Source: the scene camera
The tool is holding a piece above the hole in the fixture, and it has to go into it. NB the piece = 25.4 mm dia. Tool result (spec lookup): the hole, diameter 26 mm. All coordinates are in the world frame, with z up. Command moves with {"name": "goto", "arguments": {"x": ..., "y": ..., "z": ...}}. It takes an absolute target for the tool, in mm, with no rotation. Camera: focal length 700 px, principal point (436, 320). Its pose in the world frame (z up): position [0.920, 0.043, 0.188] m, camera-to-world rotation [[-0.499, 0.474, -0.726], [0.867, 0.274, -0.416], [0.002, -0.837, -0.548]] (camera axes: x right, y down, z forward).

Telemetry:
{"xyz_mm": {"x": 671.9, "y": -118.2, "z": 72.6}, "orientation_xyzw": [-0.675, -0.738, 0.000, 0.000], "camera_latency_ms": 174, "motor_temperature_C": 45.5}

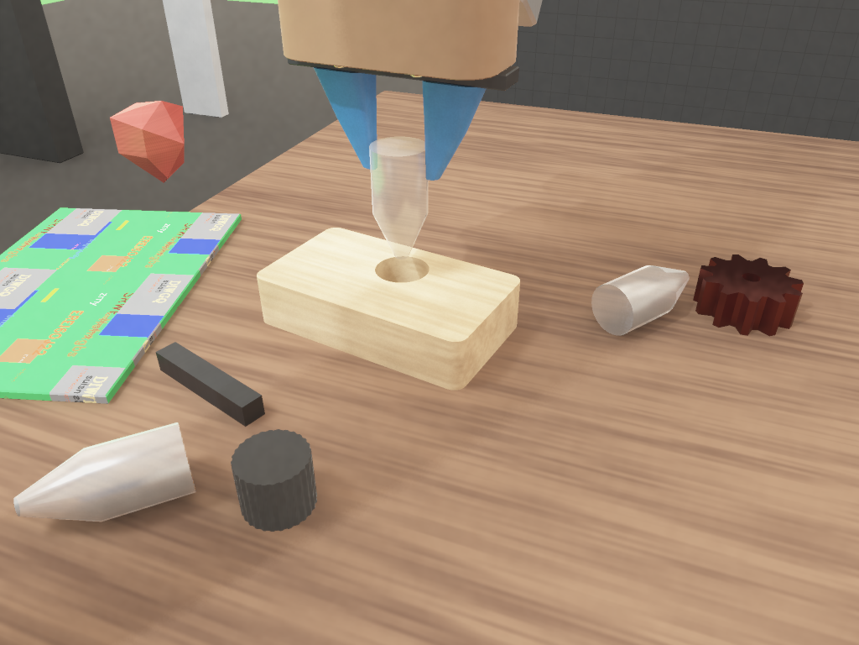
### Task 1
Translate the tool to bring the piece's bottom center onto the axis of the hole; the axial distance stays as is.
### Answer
{"name": "goto", "arguments": {"x": 672.1, "y": -118.1, "z": 72.6}}

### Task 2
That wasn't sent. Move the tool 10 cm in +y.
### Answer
{"name": "goto", "arguments": {"x": 671.9, "y": -18.2, "z": 72.6}}
